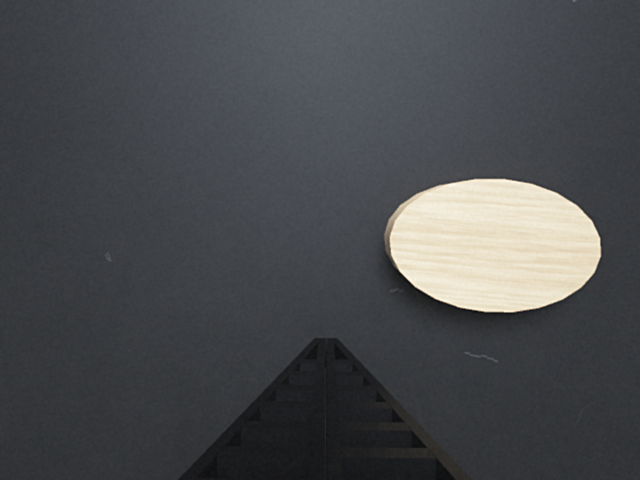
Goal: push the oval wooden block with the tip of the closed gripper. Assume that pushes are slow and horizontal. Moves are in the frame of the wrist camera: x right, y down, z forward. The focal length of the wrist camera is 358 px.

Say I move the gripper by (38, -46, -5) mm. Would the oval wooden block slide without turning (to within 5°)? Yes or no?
No
